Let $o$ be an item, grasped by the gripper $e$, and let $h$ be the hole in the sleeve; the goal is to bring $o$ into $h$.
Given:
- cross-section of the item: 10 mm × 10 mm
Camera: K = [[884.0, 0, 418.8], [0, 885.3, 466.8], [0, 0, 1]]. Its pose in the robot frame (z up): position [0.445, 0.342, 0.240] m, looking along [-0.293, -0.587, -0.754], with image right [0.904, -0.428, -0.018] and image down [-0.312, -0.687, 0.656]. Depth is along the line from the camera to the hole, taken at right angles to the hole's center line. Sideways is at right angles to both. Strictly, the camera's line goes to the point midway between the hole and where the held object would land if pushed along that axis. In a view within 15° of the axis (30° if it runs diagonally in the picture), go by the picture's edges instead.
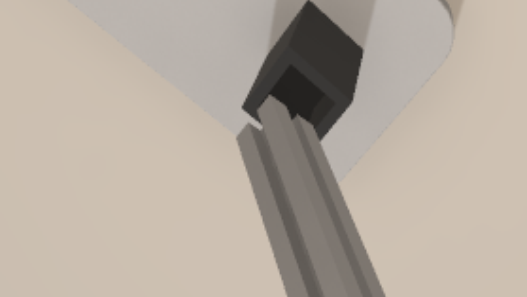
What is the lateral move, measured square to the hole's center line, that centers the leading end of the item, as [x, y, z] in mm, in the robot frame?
[2.4, -0.7, 0.0]
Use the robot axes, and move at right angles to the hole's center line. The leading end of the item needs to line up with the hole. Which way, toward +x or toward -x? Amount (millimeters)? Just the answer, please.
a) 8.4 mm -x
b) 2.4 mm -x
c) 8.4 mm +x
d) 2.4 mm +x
d
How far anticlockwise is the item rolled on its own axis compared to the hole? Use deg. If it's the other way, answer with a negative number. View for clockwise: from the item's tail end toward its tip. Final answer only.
-2
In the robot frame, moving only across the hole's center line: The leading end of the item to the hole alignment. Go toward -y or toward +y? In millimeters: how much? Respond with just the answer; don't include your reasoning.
0.7 mm -y
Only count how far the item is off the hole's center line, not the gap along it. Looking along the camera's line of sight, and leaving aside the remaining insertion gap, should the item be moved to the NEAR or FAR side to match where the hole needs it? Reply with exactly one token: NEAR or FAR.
NEAR
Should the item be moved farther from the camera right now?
No
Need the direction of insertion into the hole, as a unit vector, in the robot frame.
[0.00, 0.00, -1.00]
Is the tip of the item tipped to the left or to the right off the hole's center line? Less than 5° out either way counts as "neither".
left
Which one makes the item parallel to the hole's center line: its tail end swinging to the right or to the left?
left
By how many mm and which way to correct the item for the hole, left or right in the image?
2.1 mm right
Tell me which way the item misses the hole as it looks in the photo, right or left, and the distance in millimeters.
Left, 2.1 millimeters
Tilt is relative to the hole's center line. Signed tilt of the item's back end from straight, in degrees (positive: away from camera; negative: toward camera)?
+2°
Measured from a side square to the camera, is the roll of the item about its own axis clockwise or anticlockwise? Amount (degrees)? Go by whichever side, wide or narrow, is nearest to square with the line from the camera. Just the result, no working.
33° anticlockwise
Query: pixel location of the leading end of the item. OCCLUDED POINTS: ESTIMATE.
[274, 131]
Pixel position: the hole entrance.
[296, 105]
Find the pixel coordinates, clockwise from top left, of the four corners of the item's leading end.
[269, 94], [312, 125], [279, 166], [235, 137]
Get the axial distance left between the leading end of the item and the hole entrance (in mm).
12.6
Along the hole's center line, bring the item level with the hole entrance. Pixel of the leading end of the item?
[284, 107]
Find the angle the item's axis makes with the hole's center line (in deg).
21
